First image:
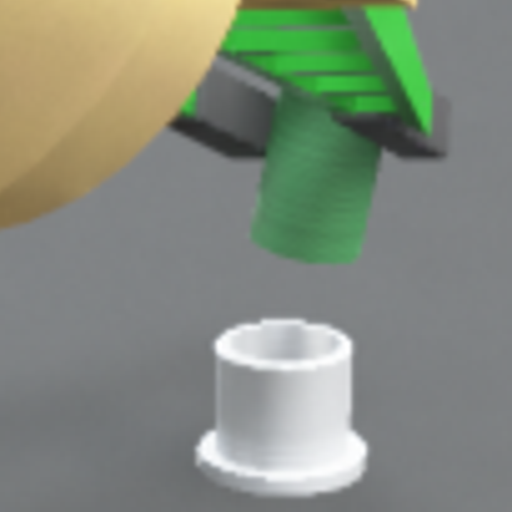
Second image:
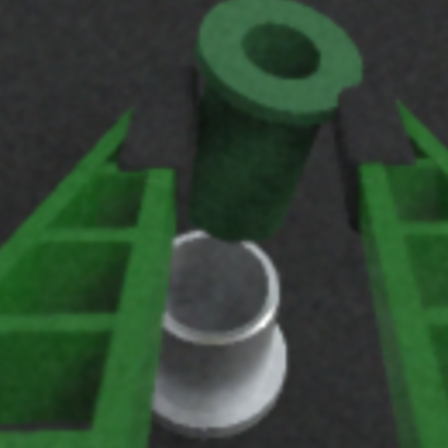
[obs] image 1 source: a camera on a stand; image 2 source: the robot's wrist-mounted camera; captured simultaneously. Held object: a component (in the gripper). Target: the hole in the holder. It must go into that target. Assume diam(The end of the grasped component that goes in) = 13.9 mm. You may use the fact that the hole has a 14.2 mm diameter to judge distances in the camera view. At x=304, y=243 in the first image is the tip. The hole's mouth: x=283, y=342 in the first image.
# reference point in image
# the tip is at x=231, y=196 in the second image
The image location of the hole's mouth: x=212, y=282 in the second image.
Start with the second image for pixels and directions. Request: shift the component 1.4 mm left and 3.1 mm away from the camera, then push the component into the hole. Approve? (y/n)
No. That move goes the wrong way. Swing the component's tail end 10.0 degrees left and 2.1 degrees towards the camera, pivoting on its tip. Move the component 1.4 mm left and 3.1 mm towards the camera. Then push it straight in.

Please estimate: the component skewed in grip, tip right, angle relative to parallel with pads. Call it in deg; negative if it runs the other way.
-15.6

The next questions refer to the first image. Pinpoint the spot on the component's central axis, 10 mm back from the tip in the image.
x=320, y=166

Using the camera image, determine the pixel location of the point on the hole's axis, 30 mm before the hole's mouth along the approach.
x=287, y=106

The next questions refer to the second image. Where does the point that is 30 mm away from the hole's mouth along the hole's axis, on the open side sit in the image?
x=227, y=105

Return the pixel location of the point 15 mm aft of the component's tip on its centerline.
x=262, y=106

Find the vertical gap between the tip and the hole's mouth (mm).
12.1 mm

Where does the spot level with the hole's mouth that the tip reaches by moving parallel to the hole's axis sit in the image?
x=225, y=263

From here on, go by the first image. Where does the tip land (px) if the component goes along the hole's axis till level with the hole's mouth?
x=303, y=336

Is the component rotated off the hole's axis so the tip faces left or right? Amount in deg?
left, 10.1 degrees

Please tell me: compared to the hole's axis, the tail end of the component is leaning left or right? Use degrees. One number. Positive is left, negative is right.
-10.1
